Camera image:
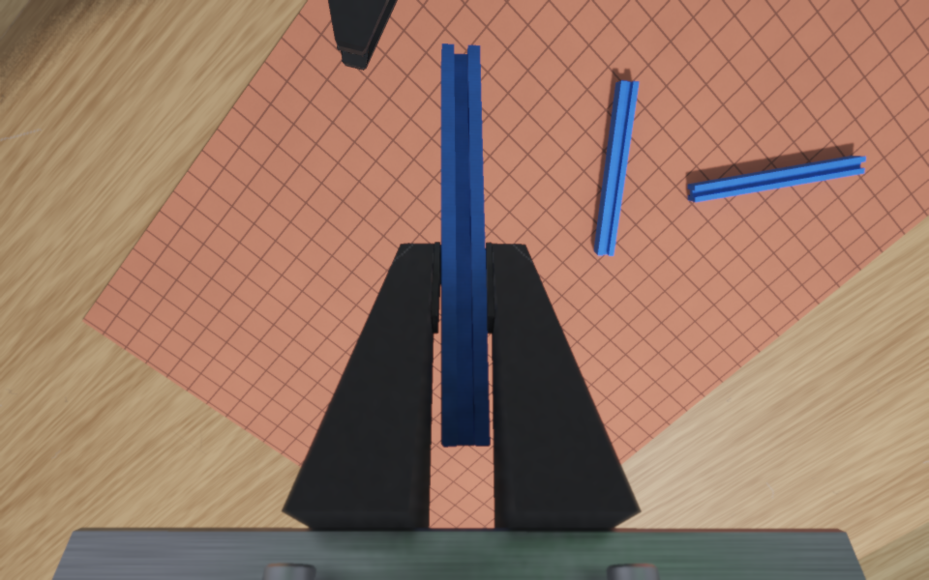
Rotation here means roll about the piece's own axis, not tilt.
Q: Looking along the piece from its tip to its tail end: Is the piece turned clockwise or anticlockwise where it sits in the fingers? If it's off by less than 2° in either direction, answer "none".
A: anticlockwise
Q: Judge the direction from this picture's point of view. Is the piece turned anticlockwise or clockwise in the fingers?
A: clockwise
